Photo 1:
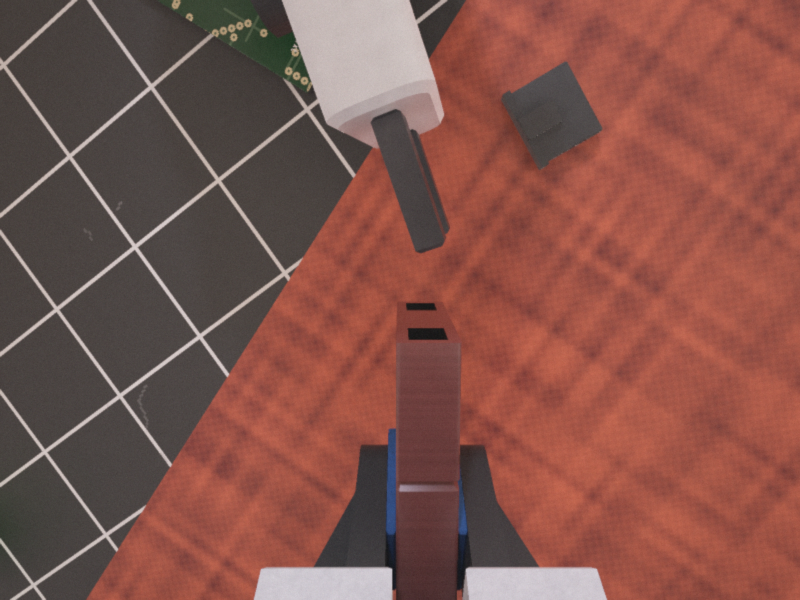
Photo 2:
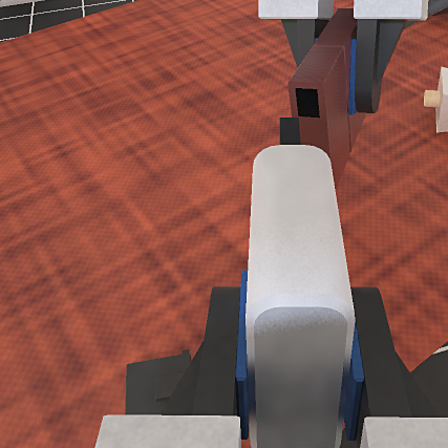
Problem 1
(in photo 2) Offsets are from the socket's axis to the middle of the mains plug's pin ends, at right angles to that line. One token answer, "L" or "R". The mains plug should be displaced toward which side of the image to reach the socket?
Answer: R
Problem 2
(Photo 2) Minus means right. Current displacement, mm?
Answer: 1.9 mm
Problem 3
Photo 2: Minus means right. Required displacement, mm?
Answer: -1.9 mm
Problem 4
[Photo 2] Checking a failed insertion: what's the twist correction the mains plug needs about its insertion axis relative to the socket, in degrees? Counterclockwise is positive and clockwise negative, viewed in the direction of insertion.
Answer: 7.1°
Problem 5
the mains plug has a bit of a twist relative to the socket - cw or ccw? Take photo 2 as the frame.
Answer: cw
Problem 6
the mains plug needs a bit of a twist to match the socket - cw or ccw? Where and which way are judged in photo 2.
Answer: ccw
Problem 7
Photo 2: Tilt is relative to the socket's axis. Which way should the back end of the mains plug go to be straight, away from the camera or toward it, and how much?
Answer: Away from the camera, 9.2 degrees.
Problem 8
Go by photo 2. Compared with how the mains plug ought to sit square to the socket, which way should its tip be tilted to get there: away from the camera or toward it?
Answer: Toward it
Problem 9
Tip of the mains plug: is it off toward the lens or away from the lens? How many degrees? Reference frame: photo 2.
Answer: Away from the lens, 9.2°
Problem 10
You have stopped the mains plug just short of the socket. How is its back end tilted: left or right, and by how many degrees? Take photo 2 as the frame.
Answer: Right, 17.3°
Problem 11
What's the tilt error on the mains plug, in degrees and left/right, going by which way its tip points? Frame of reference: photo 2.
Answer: 17.3° left
